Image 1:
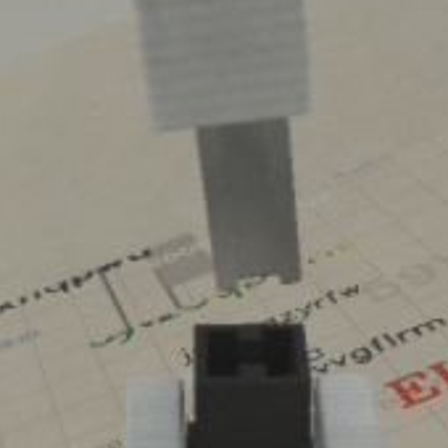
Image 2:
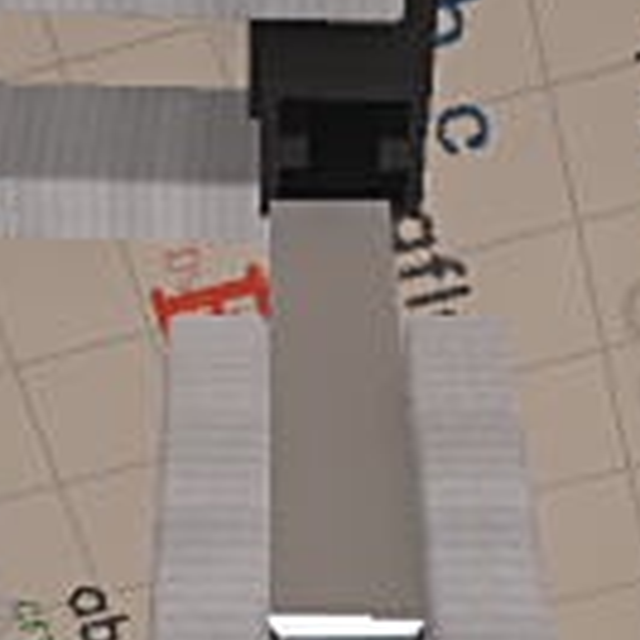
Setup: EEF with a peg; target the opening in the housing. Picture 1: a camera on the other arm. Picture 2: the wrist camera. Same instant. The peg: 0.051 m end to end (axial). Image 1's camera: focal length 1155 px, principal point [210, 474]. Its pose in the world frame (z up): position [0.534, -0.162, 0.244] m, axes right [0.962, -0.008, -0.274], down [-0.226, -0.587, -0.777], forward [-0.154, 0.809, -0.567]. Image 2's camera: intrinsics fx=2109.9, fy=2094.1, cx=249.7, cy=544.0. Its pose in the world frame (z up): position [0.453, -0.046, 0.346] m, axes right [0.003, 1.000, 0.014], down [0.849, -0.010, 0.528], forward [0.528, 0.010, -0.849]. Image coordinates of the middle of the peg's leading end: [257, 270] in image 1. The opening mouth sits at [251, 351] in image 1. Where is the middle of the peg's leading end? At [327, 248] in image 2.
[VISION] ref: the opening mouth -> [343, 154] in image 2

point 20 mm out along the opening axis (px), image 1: [252, 201]
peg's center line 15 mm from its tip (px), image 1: [244, 147]
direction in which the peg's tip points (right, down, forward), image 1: [0.12, 0.79, 0.60]
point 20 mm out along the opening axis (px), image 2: [345, 305]
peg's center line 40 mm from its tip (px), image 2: [340, 565]
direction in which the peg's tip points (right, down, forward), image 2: [0.01, -0.65, 0.76]
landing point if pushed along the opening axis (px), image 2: [326, 160]
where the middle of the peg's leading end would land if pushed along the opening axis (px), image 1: [256, 357]
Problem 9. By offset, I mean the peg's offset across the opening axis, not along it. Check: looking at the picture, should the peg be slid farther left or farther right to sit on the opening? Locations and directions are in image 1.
Farther left
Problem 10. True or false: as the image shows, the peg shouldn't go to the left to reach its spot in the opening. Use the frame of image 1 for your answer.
False
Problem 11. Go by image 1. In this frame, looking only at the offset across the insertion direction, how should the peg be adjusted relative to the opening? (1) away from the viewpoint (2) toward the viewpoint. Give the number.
1
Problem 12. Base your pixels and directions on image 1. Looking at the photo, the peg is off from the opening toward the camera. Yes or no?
Yes
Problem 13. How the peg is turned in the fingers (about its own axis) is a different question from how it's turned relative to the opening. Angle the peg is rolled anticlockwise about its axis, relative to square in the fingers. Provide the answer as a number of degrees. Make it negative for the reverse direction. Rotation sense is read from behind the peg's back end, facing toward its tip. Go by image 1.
0
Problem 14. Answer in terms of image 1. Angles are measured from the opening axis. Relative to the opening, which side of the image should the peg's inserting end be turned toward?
Left
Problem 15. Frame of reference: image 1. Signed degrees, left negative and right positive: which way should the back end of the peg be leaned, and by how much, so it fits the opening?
+6°
